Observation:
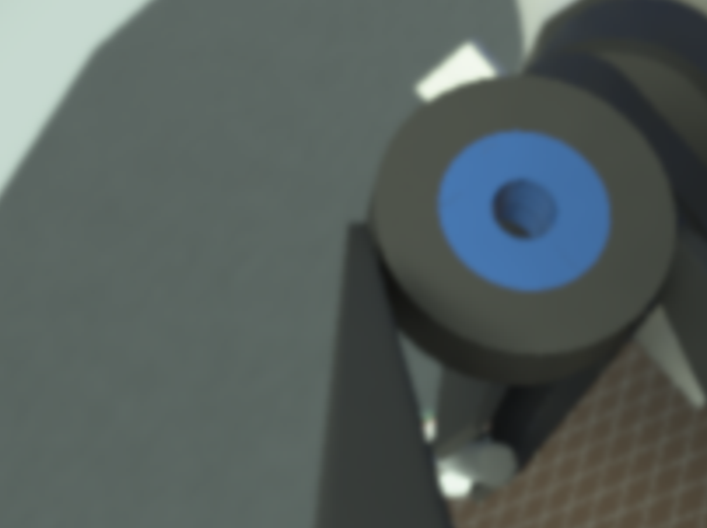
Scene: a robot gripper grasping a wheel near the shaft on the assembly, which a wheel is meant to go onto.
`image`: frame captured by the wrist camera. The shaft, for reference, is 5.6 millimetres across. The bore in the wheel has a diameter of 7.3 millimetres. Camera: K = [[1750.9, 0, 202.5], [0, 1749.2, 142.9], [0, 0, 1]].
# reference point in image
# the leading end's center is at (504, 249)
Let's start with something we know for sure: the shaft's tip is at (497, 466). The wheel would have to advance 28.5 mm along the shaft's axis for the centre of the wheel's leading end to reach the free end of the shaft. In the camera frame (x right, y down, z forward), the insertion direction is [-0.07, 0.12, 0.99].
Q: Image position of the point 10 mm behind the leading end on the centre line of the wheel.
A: (520, 217)

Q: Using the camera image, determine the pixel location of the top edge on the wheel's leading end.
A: (494, 120)

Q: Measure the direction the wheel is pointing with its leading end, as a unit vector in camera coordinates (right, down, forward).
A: [-0.02, 0.41, 0.91]

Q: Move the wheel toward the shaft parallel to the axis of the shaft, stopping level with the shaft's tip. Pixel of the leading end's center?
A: (453, 263)

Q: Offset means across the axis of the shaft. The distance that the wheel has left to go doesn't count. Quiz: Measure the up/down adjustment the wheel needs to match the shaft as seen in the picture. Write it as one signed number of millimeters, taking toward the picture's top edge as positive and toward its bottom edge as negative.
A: -26.5 mm

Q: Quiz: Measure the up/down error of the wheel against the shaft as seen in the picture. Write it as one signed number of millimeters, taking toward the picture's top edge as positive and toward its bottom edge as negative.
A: +26.5 mm

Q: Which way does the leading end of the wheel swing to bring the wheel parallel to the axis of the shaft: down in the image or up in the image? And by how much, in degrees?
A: Up, 17 degrees
